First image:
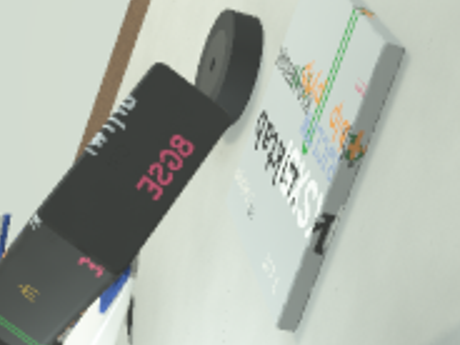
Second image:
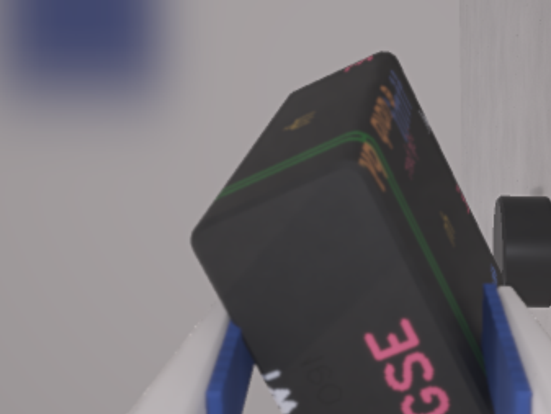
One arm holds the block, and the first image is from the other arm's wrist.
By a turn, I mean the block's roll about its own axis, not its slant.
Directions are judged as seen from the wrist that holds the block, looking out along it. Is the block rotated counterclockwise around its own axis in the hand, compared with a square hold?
yes
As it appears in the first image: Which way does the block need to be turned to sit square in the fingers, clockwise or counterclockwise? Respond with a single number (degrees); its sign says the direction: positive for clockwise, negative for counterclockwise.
-25.9
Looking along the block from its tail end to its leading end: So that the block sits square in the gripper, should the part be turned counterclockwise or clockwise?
clockwise
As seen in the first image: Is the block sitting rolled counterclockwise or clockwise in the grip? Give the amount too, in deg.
clockwise, 25.9 degrees
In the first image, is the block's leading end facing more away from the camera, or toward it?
toward
